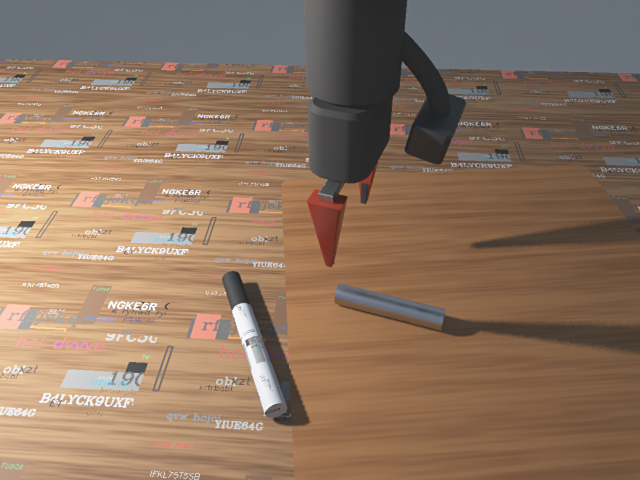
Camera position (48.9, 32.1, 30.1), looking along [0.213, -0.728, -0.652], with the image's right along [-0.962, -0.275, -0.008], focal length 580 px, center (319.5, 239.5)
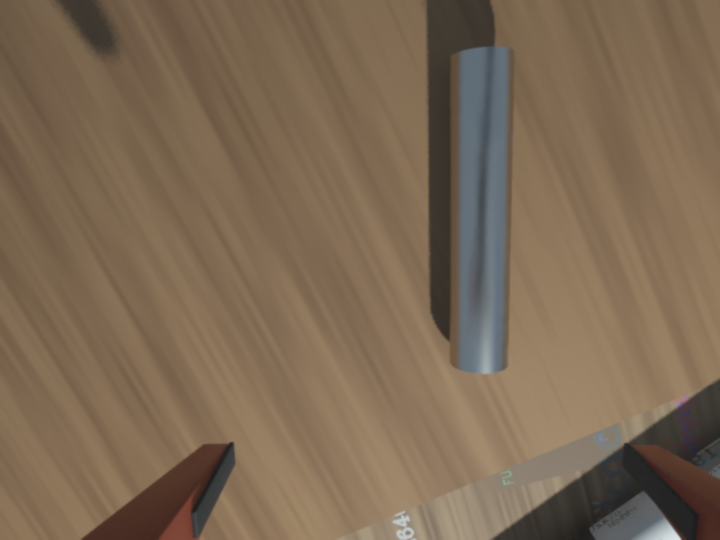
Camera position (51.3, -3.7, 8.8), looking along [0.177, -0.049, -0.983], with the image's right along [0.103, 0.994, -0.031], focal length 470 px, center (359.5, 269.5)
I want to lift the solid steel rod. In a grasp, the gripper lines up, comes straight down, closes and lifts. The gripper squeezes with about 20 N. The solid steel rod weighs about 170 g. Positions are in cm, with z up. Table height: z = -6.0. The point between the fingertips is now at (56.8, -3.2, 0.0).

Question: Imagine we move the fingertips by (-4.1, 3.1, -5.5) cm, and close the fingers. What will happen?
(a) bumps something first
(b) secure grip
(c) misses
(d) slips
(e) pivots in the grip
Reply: b

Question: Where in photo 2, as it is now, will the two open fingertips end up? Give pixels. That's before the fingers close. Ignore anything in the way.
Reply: (367, 219) and (632, 215)

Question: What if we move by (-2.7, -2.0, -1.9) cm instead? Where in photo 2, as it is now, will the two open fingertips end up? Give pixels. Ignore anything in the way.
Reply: (159, 311) and (491, 309)
